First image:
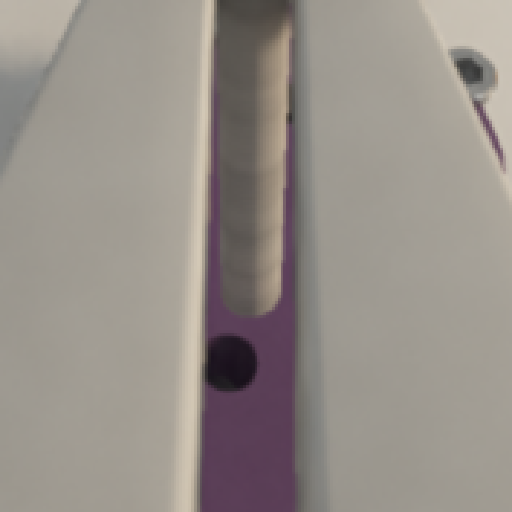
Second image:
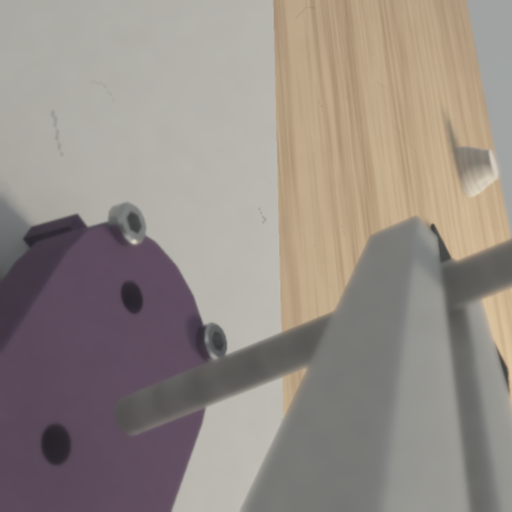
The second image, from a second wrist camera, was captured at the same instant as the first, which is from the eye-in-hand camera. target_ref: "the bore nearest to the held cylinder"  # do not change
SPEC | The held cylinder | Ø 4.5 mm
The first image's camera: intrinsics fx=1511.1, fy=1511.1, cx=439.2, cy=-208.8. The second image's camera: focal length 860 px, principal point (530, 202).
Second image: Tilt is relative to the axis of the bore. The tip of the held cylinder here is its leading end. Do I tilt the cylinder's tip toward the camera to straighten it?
Yes.
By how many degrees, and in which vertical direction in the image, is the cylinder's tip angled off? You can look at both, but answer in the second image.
6.6° down
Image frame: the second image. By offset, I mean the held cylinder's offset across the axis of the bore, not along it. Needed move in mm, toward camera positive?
1.0 mm
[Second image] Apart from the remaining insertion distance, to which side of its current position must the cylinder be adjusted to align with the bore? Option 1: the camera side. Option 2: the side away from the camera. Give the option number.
1
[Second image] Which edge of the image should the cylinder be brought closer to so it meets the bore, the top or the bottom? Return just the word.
bottom
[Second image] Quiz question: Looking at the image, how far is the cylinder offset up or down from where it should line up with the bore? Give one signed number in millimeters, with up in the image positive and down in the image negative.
+1.2 mm
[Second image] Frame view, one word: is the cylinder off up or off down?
up
